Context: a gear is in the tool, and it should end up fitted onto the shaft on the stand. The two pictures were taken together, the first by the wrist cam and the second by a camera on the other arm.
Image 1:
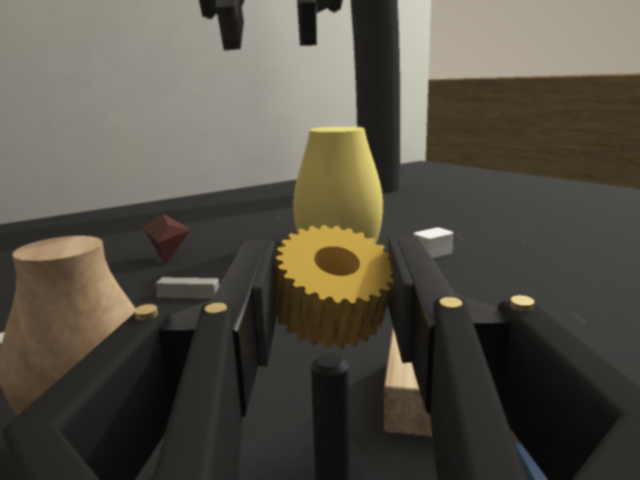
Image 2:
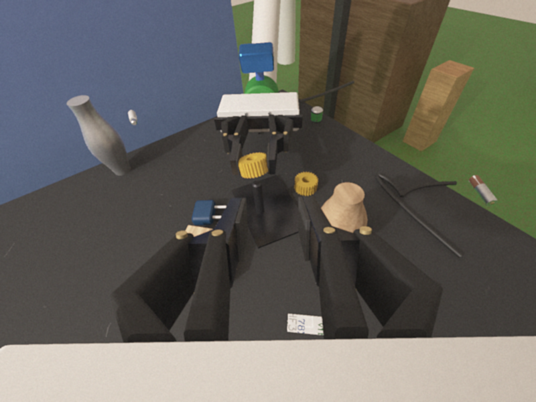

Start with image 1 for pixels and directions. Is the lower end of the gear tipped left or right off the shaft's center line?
left

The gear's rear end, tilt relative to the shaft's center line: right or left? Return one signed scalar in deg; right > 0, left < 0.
10

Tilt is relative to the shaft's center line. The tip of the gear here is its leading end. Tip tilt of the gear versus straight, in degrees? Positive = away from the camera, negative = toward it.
+20°

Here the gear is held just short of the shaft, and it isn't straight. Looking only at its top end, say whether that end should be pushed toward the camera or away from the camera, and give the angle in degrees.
Away from the camera, 20°
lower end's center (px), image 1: (327, 305)
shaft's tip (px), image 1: (329, 360)
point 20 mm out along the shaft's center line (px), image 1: (328, 303)
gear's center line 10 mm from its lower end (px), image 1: (332, 282)
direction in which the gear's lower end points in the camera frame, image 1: [-0.14, 0.79, 0.60]
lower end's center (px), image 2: (255, 171)
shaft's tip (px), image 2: (256, 182)
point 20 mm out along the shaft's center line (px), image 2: (255, 171)
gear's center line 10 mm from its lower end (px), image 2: (253, 164)
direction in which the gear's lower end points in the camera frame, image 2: [0.21, 0.85, 0.48]
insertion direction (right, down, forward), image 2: [0.06, 0.65, 0.76]
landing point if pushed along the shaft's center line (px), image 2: (256, 182)
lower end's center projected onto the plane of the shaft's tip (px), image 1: (329, 360)
